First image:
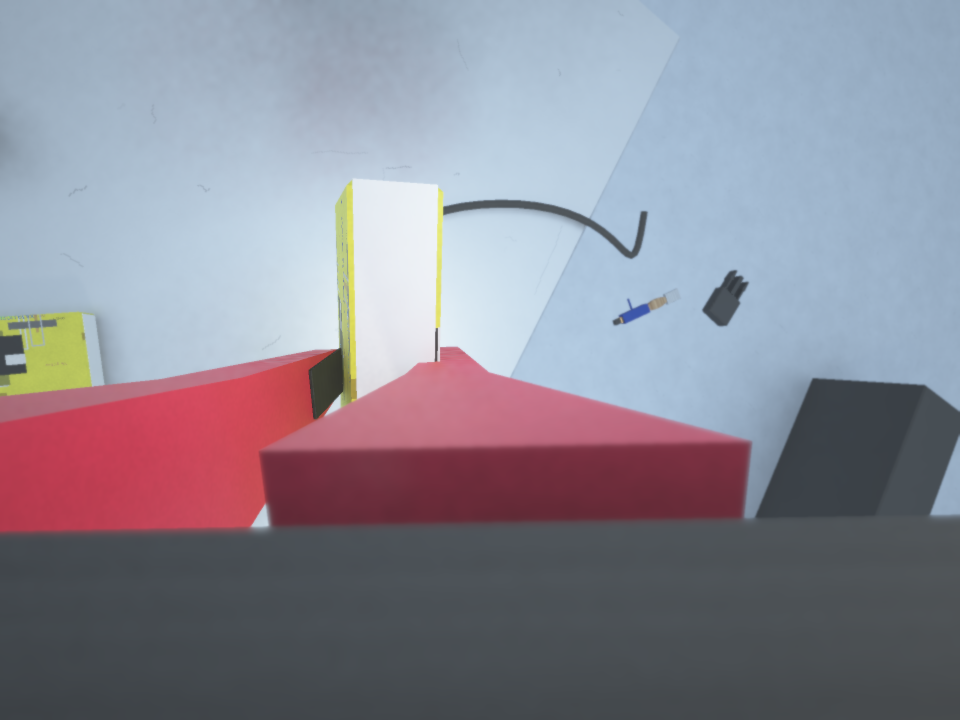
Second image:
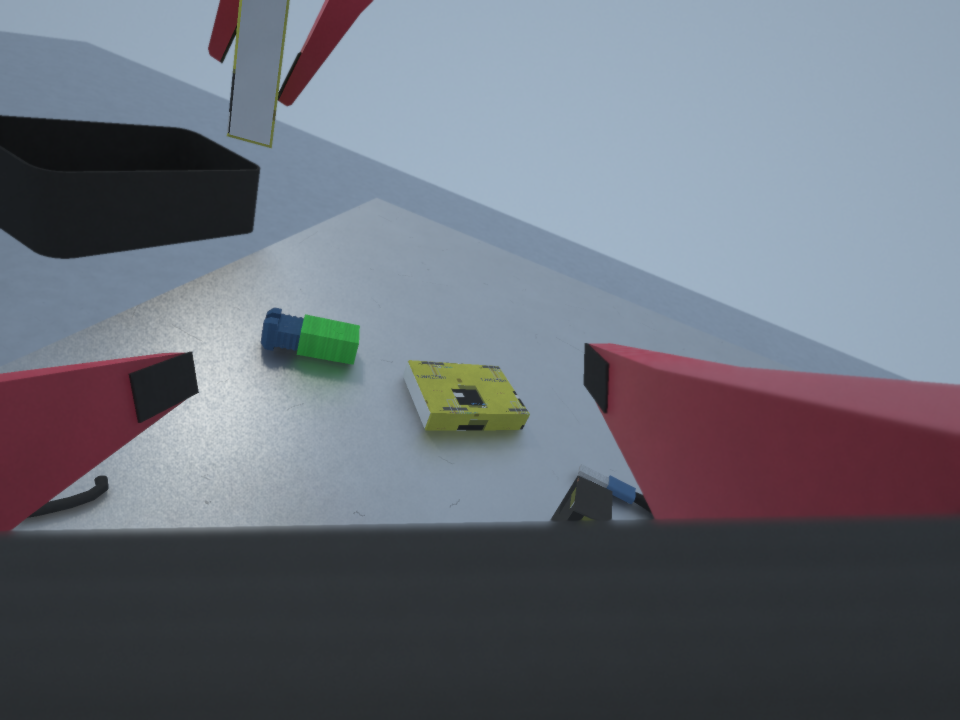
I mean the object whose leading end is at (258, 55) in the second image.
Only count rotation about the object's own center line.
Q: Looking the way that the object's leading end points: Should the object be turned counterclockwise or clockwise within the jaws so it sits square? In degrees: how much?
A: Counterclockwise, 18 degrees
